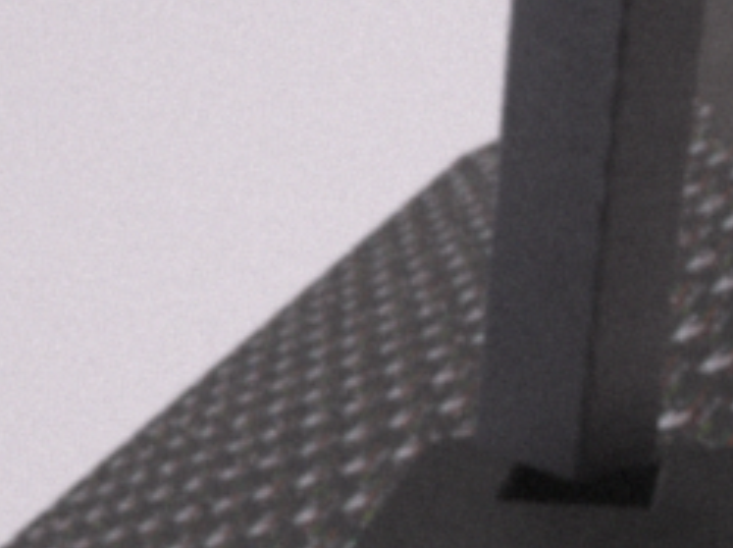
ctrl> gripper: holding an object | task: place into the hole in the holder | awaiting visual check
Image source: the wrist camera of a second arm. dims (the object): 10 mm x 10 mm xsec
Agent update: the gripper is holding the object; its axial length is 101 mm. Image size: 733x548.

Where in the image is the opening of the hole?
[584, 478]
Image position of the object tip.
[565, 448]
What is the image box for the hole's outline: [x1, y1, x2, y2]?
[501, 453, 661, 506]
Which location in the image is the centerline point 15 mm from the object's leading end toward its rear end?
[585, 248]
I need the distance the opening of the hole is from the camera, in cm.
11.9 cm
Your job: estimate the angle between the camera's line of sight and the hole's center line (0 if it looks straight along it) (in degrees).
71.0 deg
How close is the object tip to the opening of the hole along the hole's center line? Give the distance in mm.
2.2 mm
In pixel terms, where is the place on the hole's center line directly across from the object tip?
[585, 449]
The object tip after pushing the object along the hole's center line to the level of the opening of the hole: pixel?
[565, 477]
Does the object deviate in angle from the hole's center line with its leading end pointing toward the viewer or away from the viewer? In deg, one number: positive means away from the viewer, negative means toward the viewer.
1.0
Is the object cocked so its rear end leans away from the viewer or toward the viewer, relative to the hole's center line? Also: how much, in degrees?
Toward, 1.0 deg
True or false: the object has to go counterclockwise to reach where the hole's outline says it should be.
True.
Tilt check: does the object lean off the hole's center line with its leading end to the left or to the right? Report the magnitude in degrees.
Left, 4.7 deg
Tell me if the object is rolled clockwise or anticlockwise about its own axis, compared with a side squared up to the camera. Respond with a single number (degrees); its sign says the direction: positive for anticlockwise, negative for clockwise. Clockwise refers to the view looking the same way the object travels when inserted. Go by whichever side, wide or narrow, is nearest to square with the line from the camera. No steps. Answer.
-35.5
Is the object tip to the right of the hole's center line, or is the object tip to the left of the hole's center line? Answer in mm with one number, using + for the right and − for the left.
-1.4
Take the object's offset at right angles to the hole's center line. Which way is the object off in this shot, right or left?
It's off to the left.
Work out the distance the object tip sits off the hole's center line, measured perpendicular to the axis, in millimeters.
1.4 mm
